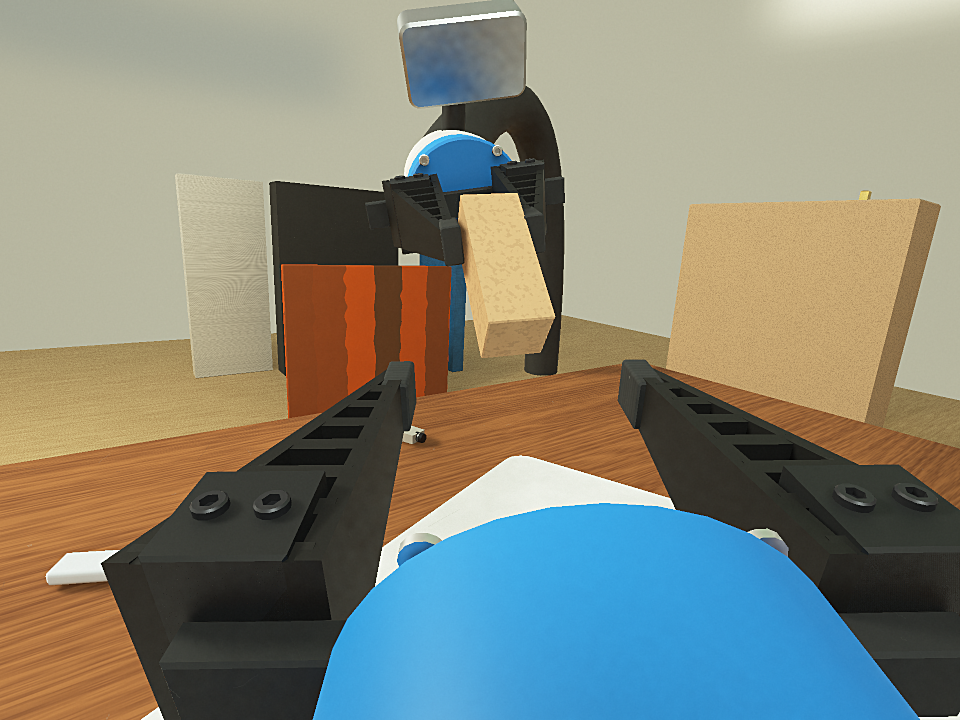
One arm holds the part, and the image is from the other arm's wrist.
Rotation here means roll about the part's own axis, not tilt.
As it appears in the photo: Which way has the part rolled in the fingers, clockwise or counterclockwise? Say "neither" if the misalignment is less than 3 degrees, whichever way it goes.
Clockwise
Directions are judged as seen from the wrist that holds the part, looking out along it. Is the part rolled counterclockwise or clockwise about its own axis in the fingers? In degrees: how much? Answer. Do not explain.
Counterclockwise, 7.1 degrees
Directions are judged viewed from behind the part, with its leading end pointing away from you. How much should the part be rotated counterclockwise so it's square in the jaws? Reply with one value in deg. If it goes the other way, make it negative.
-7.1
